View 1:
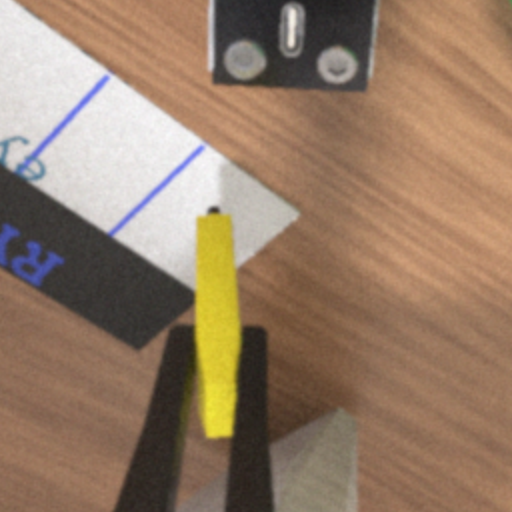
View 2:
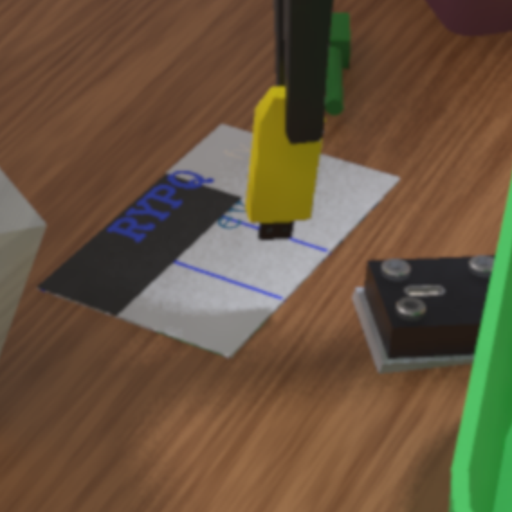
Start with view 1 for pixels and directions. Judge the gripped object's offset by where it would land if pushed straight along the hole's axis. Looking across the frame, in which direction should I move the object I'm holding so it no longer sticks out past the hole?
To the right.

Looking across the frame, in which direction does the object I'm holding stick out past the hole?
To the left.

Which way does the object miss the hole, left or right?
left

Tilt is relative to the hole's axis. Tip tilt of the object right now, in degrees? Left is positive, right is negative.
+7°

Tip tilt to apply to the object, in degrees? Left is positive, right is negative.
-7°

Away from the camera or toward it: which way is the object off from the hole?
away
